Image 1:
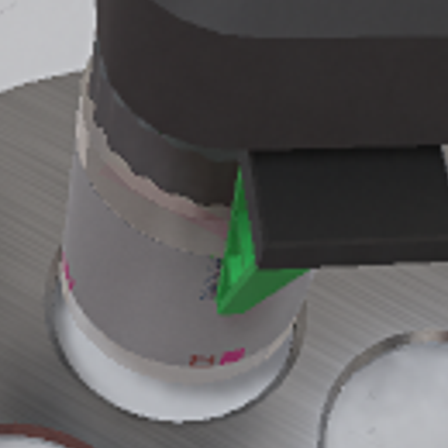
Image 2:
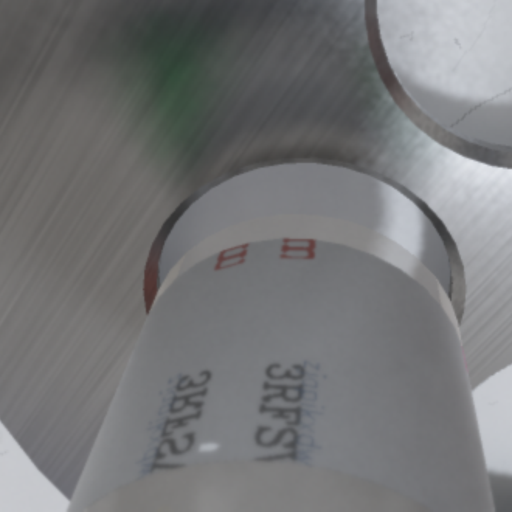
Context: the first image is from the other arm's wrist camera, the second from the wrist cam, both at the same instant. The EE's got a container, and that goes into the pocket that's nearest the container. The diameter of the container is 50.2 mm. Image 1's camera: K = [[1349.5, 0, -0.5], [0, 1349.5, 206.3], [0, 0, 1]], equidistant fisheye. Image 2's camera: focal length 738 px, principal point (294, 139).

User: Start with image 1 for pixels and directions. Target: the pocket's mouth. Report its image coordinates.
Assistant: (176, 303)
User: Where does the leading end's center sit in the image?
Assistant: (180, 280)
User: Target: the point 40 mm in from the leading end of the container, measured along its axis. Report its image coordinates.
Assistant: (210, 164)
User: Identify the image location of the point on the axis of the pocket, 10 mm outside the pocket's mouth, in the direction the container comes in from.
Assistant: (181, 281)
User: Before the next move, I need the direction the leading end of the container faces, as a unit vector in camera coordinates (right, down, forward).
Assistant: [-0.03, 0.58, 0.82]
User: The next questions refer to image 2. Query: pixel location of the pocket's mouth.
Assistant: (303, 300)
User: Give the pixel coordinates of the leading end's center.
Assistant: (303, 341)
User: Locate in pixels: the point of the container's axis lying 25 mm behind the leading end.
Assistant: (291, 464)
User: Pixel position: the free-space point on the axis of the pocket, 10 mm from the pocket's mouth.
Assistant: (303, 339)
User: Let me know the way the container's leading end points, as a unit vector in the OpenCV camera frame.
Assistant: [0.08, -0.41, 0.91]
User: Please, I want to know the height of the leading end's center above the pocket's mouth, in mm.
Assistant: 10.2 mm
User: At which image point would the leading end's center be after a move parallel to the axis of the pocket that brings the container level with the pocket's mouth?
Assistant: (304, 301)
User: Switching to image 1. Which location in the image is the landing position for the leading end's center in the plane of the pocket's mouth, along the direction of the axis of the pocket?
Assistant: (175, 303)
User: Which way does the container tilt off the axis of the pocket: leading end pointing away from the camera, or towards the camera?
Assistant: Towards
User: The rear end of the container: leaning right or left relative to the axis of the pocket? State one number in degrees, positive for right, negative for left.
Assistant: 1
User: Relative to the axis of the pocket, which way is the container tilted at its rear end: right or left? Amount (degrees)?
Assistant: Right, 1°
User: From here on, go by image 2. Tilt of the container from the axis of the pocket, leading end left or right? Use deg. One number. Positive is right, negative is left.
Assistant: 3
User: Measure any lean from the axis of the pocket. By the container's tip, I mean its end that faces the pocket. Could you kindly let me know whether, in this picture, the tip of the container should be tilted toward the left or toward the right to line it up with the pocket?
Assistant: The tip should be tilted toward the left.
